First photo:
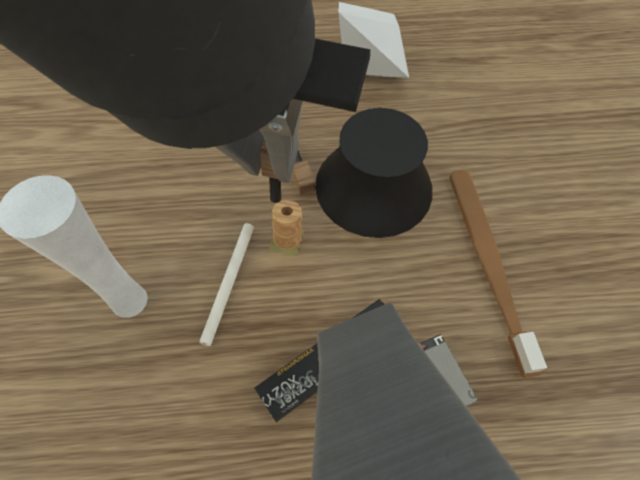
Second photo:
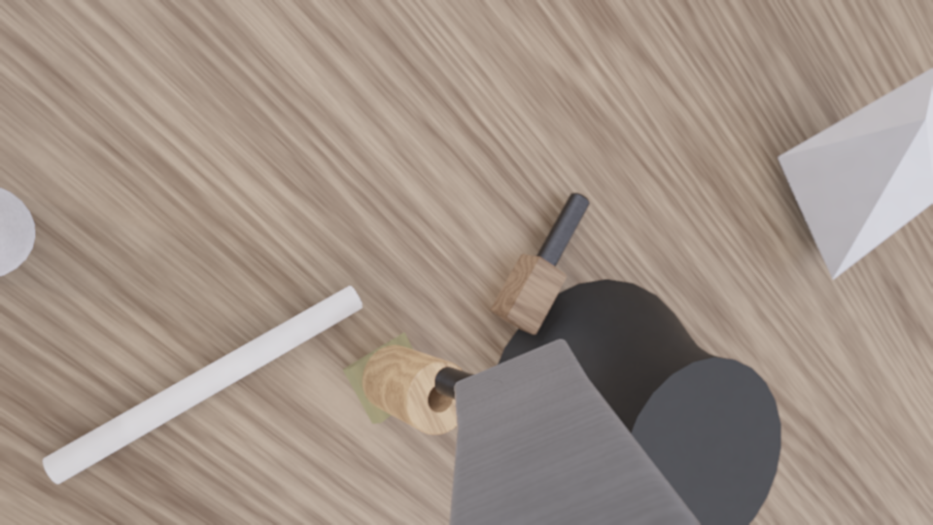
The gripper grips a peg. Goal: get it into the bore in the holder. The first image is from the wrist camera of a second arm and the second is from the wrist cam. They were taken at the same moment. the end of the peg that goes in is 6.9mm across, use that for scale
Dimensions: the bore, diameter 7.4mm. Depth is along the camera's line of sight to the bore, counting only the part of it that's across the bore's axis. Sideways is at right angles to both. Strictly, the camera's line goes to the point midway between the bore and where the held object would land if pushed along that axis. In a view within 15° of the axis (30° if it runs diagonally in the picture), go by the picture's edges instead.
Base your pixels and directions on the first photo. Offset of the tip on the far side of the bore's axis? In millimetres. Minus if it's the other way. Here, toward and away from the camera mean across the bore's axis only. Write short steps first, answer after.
The first photo: tip at [275, 199], bore at [286, 210]
The second photo: tip at [445, 380], bore at [440, 398]
Let g be the gap along the axis, d the offset away from the first photo's camera, and s the offset to the right in the first photo
s ≈ -6.7 mm
In the first photo it looks 6.9 mm out along the axis: 0.64 g + 0.77 d + 0.01 s = 6.9
In the second photo it looks -4.3 mm across the axis (down is positive): -0.96 d + 0.3 s = -4.3
Solving: g = 8.0 mm, d = 2.4 mm
Answer: 2.4

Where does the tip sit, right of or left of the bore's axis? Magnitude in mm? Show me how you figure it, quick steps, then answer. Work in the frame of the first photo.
Tip at [275, 199], bore at [286, 210]
Gap along the axis ≈ 7.9 mm
Pushed straight in, it lands at [276, 208]
Its miss has a component of 10.8 px left
Scale that way ≈ 1.61 px/mm
Offset = 10.8 / 1.61 = 6.7 mm
Answer: Left, 6.7 mm

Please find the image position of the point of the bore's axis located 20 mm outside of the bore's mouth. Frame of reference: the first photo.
[286, 189]

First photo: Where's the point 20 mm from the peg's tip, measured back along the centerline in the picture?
[274, 176]

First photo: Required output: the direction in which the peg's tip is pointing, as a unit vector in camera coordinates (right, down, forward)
[-0.05, 0.59, 0.80]

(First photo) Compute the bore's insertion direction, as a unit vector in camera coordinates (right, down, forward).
[-0.05, 0.59, 0.81]

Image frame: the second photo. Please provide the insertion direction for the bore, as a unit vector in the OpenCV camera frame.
[-0.51, -0.03, 0.86]

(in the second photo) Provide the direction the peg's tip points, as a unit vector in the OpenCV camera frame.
[-0.51, -0.02, 0.86]

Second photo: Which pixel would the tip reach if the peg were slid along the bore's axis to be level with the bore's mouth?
[429, 374]

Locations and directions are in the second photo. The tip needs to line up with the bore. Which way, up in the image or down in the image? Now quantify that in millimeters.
Down, 4.5 mm
